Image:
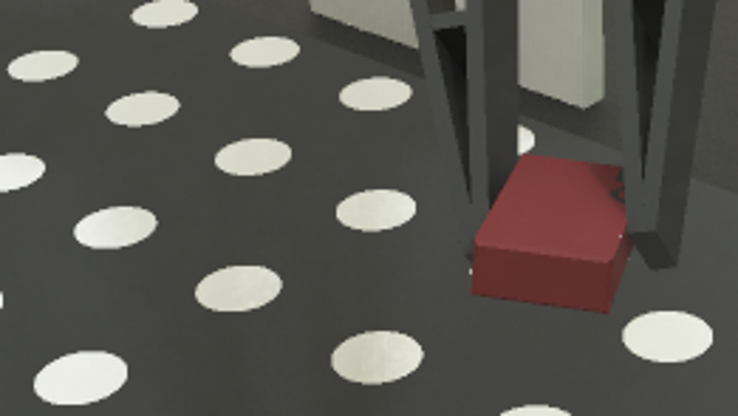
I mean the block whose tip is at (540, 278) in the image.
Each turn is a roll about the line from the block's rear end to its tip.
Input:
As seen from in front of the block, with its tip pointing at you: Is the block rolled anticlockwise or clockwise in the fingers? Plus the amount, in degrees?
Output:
Clockwise, 15.6°

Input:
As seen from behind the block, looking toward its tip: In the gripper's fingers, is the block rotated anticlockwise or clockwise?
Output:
Anticlockwise

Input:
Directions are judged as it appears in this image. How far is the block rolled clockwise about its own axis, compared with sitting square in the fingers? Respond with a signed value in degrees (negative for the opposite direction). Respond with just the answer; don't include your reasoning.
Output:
15.6

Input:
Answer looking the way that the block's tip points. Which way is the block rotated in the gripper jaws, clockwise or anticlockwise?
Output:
Anticlockwise
